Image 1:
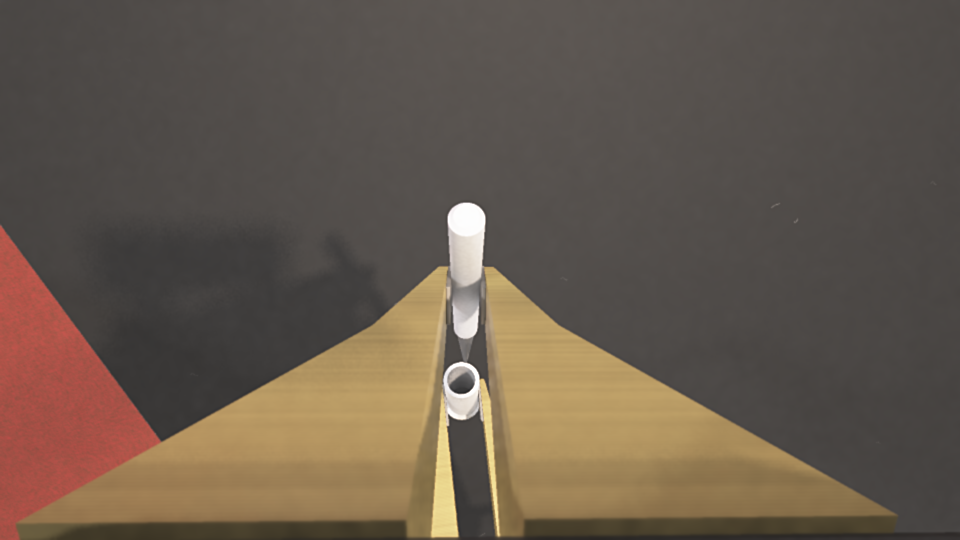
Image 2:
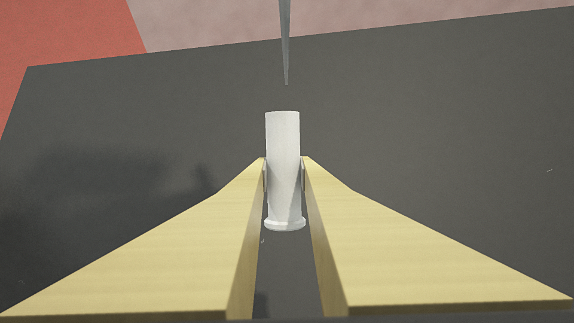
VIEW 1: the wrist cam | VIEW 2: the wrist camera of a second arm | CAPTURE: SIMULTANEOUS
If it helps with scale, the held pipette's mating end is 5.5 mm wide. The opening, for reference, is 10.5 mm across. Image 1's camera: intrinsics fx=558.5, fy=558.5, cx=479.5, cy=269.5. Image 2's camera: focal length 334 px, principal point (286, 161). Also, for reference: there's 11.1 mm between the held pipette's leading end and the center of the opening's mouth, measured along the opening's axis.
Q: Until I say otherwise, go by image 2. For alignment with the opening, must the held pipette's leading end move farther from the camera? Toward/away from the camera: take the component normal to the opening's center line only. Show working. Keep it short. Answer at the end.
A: Leading end at (286, 85), opening at (282, 112)
Gap along the axis ≈ 11.1 mm
Pushed straight in, it lands at (287, 113)
Its miss has a component of 0.9 px farther from the camera
Scale that way ≈ 0.24 px/mm
Offset = 0.9 / 0.24 = 3.8 mm
Answer: no
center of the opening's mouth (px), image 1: (461, 380)
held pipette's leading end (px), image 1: (465, 361)
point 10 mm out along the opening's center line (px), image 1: (461, 374)
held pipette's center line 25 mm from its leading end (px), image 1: (465, 342)
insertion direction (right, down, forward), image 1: [-0.02, 0.39, 0.92]
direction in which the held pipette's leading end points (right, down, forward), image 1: [-0.03, 0.39, 0.92]
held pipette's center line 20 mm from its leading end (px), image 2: (285, 32)
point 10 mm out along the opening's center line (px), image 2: (281, 86)
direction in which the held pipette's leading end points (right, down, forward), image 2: [0.02, 1.00, 0.05]
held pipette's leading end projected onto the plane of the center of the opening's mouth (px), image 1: (465, 369)

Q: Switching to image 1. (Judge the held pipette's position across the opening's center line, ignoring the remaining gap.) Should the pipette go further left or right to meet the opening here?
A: left

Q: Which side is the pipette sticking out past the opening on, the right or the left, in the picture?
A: right
